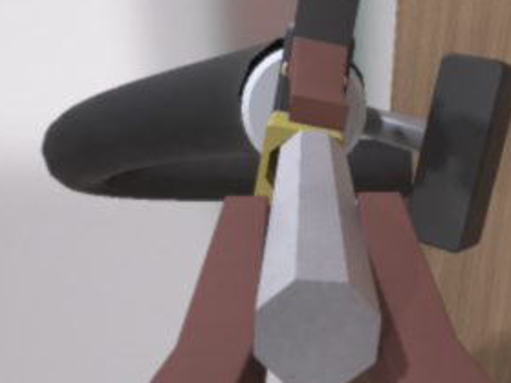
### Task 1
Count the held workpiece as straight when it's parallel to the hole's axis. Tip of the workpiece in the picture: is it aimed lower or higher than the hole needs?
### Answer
higher
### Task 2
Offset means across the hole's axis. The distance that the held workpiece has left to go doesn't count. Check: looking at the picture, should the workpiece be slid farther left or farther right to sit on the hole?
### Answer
Farther left
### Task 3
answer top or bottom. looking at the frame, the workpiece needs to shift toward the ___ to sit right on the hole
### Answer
bottom
